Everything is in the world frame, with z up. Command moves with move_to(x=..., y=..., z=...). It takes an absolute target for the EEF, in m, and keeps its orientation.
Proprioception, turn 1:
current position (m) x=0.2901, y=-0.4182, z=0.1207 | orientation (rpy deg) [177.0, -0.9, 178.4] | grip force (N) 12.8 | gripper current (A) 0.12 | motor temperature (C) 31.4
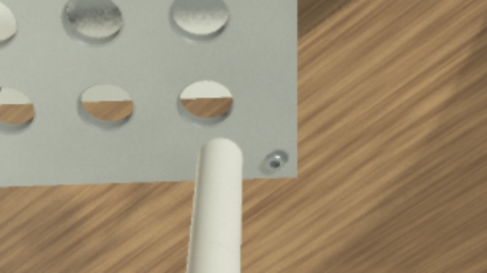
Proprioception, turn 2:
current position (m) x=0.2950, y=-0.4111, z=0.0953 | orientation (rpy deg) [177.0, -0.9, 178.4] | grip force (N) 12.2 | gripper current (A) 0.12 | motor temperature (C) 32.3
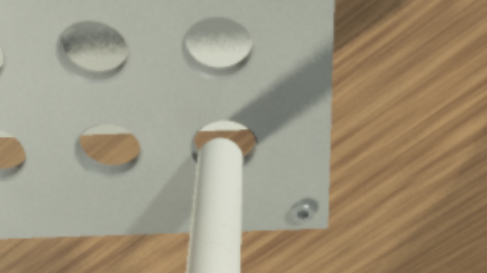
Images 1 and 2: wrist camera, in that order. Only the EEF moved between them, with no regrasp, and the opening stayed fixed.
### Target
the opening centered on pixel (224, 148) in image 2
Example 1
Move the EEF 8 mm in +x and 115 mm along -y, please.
move_to(x=0.3030, y=-0.5261, z=0.0953)
